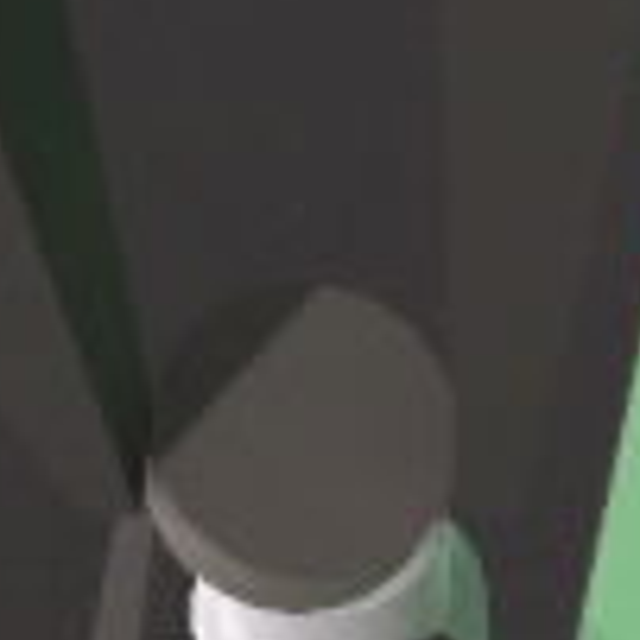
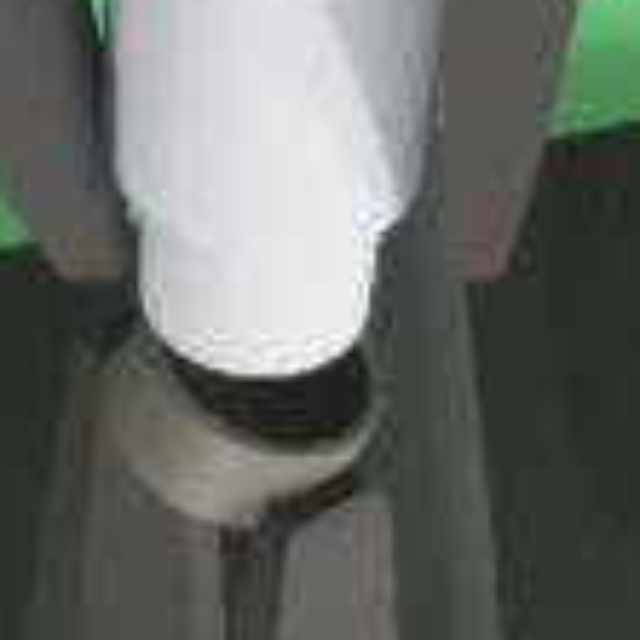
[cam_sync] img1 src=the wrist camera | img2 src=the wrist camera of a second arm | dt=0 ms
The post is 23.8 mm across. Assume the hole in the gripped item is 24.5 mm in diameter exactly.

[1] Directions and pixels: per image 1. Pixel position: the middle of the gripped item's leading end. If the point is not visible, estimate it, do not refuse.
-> (291, 472)
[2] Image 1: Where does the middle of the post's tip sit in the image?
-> (326, 506)
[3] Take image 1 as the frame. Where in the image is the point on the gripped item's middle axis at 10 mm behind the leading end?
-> (305, 440)
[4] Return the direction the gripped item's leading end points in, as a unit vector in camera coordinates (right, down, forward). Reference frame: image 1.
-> [-0.24, 0.18, 0.95]
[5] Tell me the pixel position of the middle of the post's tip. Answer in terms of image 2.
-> (255, 295)
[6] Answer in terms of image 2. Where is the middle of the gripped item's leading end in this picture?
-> (267, 354)
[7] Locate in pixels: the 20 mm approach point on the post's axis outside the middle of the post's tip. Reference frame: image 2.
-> (245, 420)
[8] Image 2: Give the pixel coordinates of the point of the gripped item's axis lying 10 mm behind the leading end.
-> (234, 410)
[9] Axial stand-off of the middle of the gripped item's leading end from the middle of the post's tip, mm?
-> 6 mm
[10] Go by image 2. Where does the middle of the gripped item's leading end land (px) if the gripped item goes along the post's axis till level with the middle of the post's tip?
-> (271, 312)
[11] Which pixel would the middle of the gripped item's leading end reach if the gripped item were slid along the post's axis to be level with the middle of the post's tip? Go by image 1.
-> (297, 506)
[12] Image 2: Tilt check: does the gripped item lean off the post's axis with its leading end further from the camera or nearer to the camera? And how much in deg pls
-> 0°
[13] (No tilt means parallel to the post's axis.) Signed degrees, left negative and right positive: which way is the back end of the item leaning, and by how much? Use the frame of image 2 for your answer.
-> -18°
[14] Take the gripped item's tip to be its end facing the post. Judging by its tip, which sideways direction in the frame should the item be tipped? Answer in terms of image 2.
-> Left
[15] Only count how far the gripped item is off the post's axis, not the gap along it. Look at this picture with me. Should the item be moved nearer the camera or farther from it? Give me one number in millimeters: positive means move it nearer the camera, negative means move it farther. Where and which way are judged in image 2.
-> -2 mm
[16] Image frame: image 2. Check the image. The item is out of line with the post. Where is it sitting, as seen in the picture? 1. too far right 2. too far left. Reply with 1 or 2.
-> 1
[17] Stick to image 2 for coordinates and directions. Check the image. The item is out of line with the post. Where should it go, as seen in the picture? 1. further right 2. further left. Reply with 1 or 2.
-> 2
